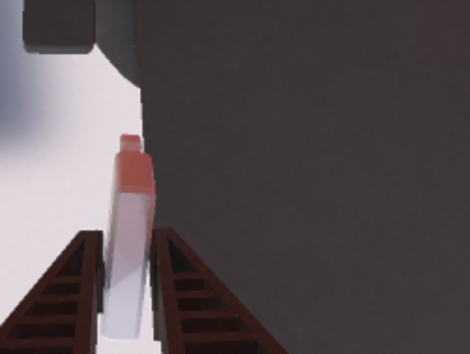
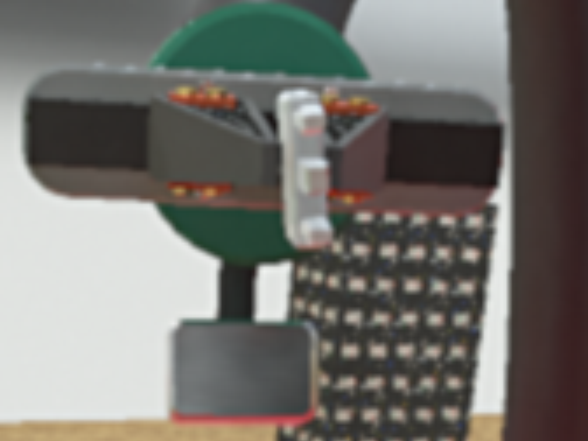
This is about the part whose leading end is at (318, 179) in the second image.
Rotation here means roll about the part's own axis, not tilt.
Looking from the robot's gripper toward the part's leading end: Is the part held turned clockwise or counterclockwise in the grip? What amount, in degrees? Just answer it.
7° clockwise
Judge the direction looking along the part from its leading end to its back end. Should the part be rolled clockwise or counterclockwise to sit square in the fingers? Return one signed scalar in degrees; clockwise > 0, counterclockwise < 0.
7
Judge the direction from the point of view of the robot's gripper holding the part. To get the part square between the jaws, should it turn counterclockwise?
yes
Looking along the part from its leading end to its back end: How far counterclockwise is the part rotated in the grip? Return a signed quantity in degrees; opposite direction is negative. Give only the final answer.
7
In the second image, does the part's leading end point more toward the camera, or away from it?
toward
